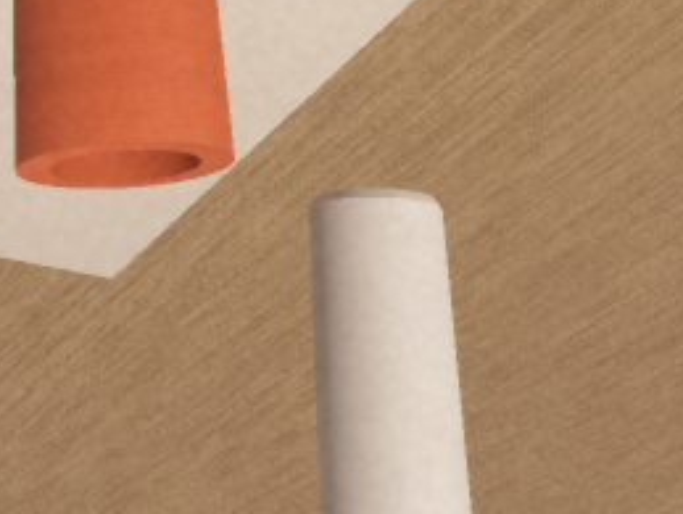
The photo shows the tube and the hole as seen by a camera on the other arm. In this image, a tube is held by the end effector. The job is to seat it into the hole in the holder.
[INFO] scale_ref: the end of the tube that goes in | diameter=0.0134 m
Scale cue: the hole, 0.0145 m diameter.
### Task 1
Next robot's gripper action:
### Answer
Swing the tube's tail end 6.1° to the right, pivoting on its leading end. Shift the tube 23.9 mm to the left and 15.2 mm nearer to the camera. Then slide it straight in.
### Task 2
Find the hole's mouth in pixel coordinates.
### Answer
(125, 167)
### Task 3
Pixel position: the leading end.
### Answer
(373, 200)
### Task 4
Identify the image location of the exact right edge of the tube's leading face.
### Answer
(434, 201)
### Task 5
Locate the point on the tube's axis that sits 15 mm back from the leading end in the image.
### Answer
(384, 359)
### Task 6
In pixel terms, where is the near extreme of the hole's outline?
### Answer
(114, 151)
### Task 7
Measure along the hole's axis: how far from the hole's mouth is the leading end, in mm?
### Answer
2.5 mm
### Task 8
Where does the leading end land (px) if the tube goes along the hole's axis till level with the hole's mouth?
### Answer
(369, 176)
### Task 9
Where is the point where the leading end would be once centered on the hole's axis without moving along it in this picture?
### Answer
(126, 193)
